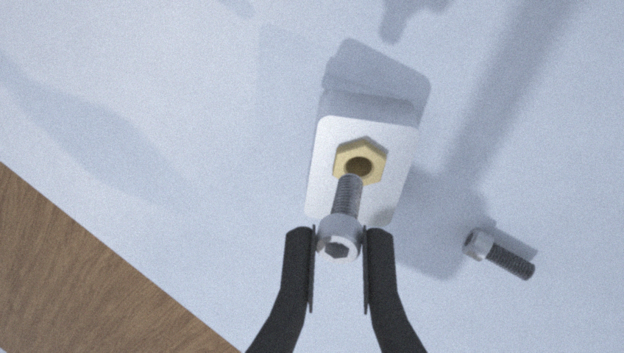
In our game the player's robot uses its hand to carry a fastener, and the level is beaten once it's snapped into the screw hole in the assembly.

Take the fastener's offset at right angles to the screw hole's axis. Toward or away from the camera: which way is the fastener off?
Toward the camera

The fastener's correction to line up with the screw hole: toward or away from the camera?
Away

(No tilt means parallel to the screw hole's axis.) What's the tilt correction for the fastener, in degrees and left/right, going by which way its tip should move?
8° left

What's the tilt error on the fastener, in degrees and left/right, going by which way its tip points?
8° right

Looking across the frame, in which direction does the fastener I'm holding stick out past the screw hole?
To the left.

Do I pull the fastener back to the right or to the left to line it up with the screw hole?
right

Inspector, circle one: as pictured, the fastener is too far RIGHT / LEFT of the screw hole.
Left
